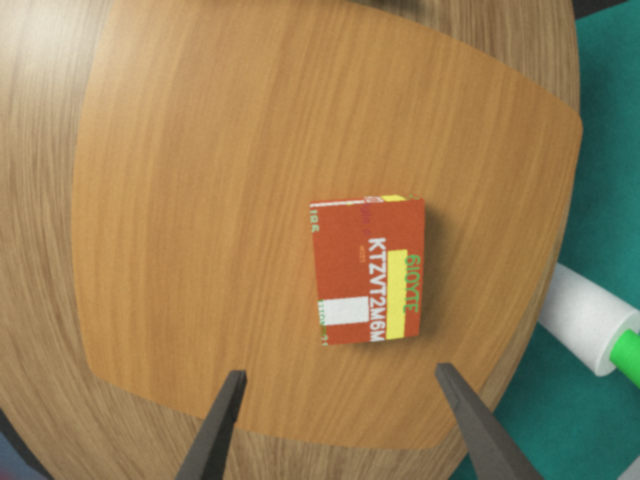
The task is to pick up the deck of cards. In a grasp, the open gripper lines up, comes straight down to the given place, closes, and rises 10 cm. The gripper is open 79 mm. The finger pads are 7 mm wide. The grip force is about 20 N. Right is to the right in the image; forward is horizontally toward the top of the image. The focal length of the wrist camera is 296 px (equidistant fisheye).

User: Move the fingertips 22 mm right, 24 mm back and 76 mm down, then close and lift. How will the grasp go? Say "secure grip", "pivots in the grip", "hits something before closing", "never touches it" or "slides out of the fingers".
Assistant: secure grip
